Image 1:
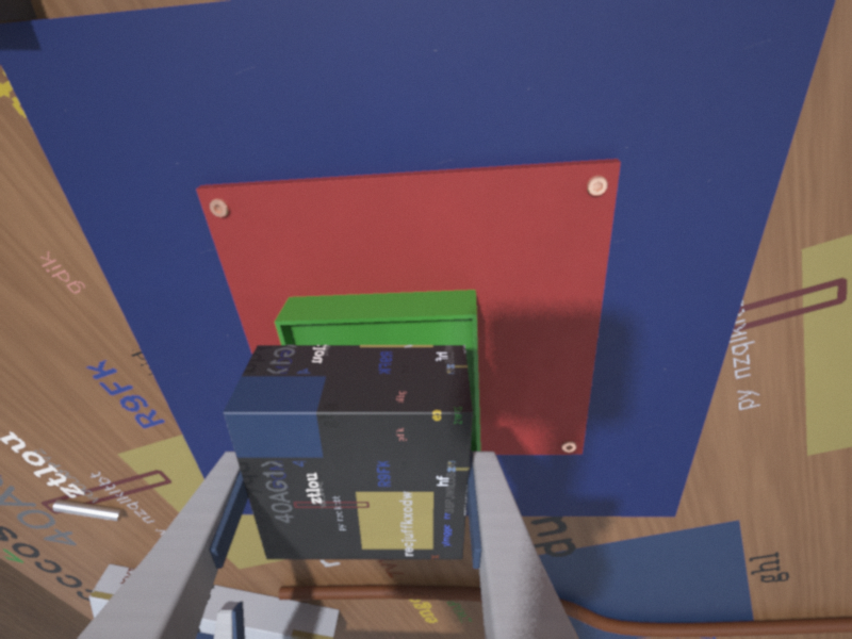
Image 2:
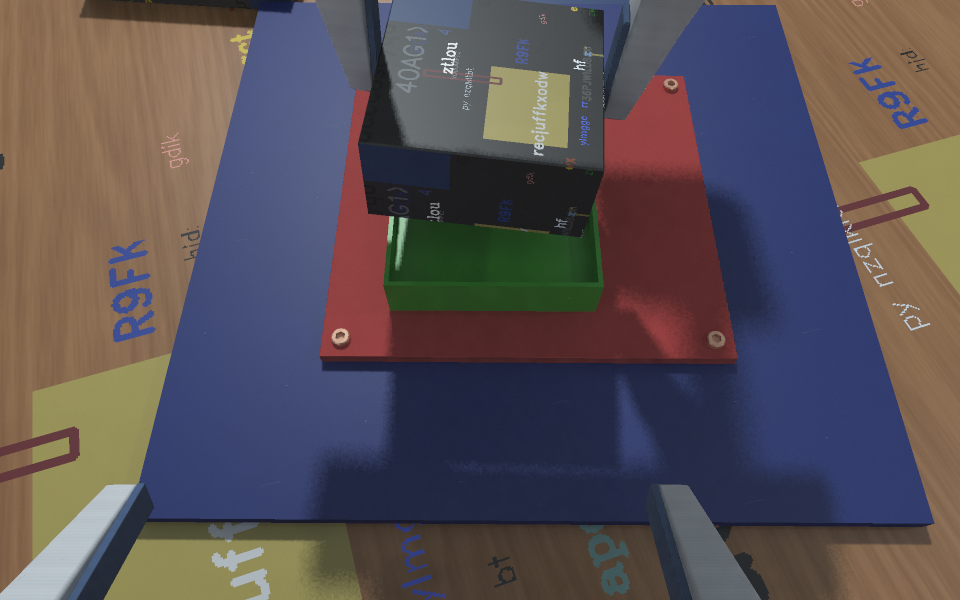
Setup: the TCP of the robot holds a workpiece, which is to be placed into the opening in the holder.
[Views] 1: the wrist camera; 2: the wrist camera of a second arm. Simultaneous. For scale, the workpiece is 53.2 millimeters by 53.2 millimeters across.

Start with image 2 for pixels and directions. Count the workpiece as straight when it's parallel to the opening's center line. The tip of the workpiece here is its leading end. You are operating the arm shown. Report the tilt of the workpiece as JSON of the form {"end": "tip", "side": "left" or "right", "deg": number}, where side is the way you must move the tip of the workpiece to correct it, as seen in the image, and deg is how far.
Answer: {"end": "tip", "side": "right", "deg": 4}

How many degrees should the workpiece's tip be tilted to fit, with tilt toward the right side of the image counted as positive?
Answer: 4°

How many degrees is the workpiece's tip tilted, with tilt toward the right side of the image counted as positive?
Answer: -4°

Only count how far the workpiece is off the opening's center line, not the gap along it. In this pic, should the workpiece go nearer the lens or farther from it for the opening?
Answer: Nearer

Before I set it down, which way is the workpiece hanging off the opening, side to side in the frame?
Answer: Left

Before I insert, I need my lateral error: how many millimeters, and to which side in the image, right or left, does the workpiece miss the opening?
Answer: 2.7 mm, left

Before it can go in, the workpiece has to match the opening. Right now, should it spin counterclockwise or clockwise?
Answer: counterclockwise
